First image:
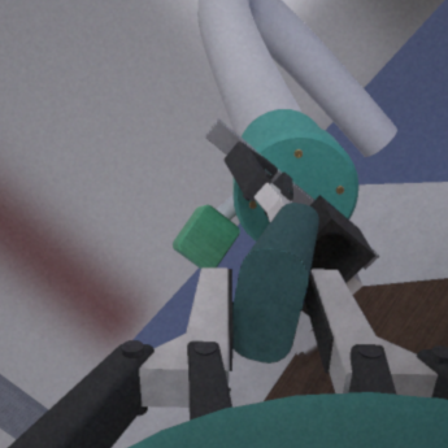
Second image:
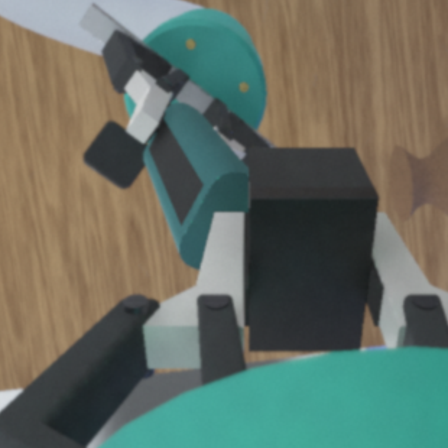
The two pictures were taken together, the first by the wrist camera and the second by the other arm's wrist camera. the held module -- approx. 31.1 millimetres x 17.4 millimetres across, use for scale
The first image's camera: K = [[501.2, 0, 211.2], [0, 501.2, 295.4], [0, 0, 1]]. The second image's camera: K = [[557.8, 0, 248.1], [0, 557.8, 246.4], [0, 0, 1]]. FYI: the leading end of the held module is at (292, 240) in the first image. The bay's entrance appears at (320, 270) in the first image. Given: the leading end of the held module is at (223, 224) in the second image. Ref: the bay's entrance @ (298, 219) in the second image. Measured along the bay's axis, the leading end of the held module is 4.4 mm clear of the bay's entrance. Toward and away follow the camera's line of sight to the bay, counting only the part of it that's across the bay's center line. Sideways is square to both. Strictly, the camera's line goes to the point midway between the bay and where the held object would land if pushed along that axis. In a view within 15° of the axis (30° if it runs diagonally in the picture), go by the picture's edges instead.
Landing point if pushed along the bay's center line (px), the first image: (291, 236)
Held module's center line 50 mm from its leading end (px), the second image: (189, 167)
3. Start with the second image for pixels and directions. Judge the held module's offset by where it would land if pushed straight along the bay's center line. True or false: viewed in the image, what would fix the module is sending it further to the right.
True
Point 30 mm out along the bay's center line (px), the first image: (332, 305)
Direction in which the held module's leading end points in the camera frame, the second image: [0.28, 0.44, -0.85]
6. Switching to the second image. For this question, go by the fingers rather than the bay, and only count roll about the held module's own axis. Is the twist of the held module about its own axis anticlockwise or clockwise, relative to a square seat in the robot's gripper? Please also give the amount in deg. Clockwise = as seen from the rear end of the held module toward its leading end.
Clockwise, 8.8°
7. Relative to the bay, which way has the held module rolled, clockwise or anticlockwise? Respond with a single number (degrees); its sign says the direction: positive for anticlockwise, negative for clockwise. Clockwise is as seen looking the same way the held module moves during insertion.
30.9
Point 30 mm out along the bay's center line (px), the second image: (290, 177)
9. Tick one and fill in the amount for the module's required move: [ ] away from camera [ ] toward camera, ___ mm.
Toward camera, 3 mm
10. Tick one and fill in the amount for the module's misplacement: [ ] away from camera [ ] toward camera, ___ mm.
Away from camera, 3 mm
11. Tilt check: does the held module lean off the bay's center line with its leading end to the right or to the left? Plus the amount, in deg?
Right, 16.1°
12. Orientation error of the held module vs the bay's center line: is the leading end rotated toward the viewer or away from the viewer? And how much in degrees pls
Toward, 0.7°
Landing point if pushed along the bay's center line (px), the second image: (222, 231)
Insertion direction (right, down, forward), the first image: [0.03, -0.49, 0.87]
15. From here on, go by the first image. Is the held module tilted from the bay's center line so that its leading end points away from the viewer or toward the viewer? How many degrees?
Away, 14.7°
